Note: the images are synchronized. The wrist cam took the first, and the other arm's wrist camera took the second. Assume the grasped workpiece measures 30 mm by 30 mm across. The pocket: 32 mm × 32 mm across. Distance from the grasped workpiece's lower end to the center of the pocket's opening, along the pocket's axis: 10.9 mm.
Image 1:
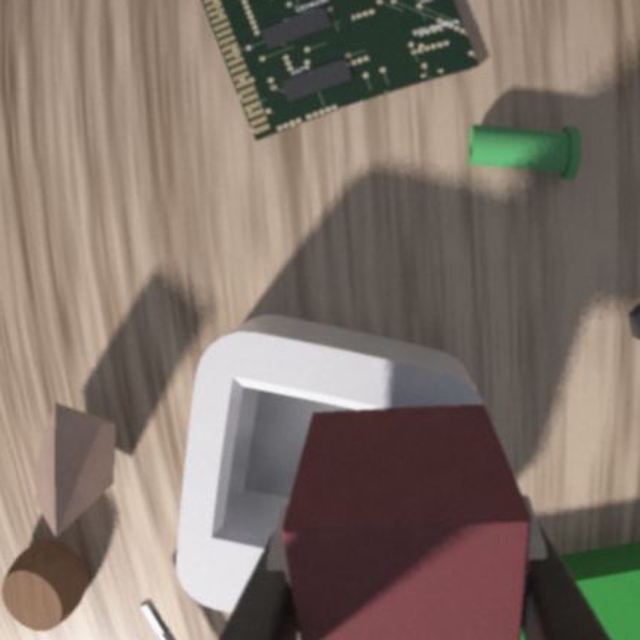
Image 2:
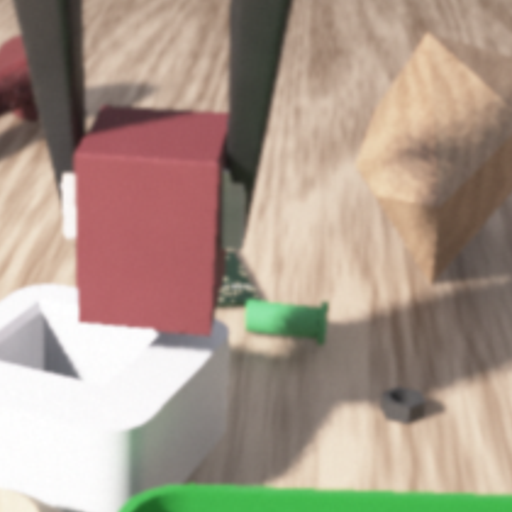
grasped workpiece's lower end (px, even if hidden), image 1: (401, 482)
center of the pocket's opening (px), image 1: (305, 478)
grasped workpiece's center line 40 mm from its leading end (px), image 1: (410, 619)
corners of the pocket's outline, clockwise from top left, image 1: (241, 388), (399, 421), (365, 561), (221, 531)
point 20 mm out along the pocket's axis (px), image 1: (291, 520)
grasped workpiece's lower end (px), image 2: (153, 299)
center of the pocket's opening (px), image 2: (69, 339)
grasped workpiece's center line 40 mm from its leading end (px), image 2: (156, 136)
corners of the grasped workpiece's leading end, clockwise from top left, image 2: (103, 265), (223, 275), (208, 336), (79, 324)
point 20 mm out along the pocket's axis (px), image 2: (68, 260)
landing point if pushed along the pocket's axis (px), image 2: (152, 341)
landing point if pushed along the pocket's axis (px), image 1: (401, 462)

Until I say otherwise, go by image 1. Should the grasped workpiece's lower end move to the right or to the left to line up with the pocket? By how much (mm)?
left, 18.6 mm

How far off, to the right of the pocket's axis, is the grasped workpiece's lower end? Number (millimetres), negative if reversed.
18.6

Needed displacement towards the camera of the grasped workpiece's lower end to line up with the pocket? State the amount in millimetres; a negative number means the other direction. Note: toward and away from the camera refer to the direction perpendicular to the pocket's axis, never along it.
-6.7

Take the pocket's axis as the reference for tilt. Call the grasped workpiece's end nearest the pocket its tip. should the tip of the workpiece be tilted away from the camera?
yes

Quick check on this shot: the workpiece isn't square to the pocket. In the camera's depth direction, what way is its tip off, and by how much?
Toward the camera, 5°

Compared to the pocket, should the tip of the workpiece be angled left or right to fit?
Right.

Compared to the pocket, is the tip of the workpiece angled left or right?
Left.

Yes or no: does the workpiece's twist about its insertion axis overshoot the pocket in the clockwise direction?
No

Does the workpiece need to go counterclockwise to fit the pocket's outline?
No

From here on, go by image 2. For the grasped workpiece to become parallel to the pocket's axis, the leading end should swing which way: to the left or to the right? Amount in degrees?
0°

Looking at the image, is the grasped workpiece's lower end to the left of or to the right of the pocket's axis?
right
